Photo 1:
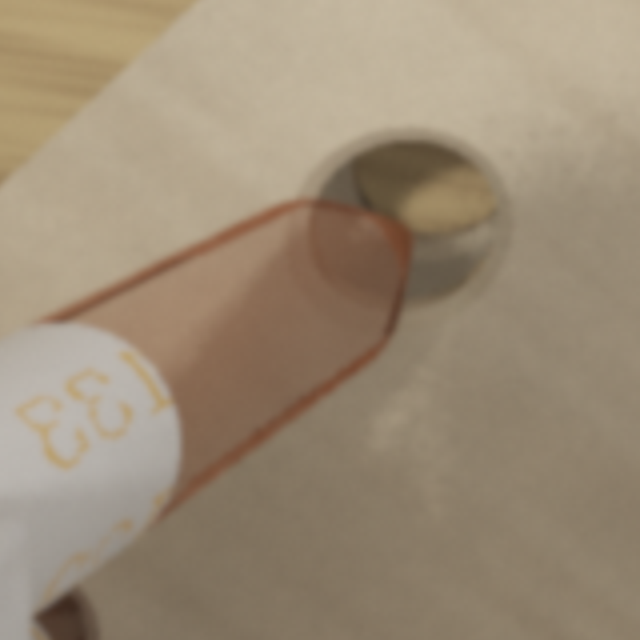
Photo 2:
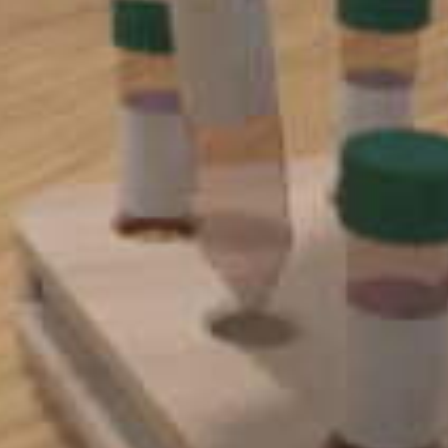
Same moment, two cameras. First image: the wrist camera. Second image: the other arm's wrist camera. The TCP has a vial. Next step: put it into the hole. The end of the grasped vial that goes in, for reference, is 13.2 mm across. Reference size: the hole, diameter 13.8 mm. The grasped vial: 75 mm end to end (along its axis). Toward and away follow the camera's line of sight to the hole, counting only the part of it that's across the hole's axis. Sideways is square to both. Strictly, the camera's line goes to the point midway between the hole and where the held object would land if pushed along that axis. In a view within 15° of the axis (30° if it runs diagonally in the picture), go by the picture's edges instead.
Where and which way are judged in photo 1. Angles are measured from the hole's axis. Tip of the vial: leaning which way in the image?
Right
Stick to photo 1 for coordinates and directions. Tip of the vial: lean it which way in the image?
Left
